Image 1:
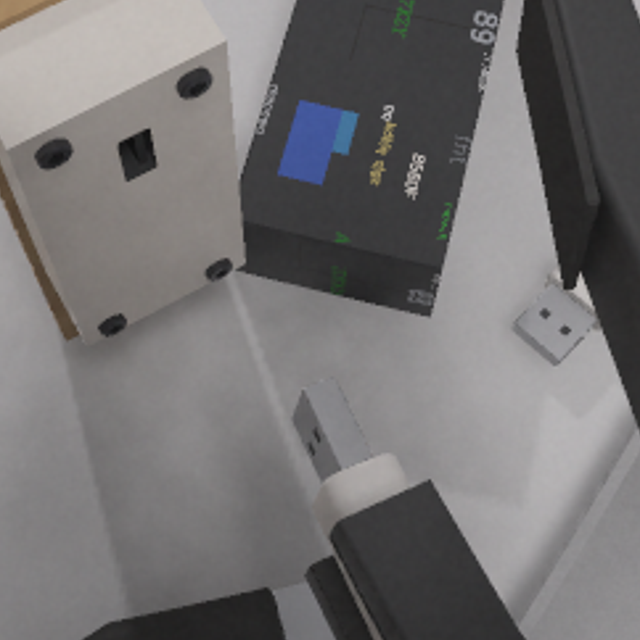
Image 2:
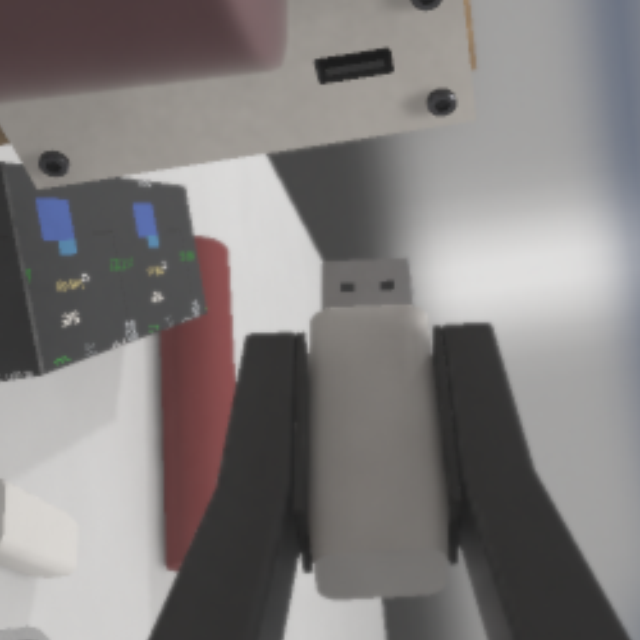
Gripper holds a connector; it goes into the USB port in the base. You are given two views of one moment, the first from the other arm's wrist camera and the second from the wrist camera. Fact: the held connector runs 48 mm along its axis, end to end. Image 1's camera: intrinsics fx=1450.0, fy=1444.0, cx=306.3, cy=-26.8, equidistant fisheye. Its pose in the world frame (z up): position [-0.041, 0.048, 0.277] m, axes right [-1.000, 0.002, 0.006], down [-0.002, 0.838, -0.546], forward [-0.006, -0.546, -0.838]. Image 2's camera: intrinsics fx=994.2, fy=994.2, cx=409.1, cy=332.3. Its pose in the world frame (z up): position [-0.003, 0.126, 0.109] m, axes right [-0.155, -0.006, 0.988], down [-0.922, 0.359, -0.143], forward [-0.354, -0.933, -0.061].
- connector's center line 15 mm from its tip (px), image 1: (361, 499)
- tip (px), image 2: (366, 271)
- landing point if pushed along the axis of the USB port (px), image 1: (158, 147)
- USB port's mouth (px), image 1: (137, 155)
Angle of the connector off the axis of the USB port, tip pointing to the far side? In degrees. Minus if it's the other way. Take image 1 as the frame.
1
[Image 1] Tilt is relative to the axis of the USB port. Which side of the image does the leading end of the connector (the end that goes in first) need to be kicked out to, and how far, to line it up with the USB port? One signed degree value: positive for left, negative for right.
7°
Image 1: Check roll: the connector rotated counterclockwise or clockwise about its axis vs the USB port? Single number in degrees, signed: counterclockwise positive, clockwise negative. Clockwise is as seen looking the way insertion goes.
-8
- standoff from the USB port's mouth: 41.8 mm
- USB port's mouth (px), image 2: (354, 66)
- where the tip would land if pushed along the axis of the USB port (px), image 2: (354, 82)
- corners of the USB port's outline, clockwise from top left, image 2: (312, 59), (390, 46), (395, 72), (319, 85)
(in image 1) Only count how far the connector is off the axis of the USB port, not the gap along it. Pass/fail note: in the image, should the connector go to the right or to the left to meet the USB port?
To the left
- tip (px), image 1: (312, 397)
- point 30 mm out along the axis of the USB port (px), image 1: (244, 333)
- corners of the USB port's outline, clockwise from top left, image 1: (116, 143), (149, 127), (157, 166), (126, 182)
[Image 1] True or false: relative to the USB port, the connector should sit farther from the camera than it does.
False
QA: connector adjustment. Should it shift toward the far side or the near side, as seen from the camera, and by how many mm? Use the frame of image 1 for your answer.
Near side, 1.0 mm
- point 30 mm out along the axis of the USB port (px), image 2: (362, 194)
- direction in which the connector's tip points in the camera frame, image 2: [-0.06, -0.70, 0.71]
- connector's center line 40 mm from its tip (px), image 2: (378, 511)
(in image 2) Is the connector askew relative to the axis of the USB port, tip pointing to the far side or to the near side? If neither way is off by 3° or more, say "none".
far side
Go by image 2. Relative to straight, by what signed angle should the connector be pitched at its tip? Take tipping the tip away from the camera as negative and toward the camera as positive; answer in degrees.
+7°
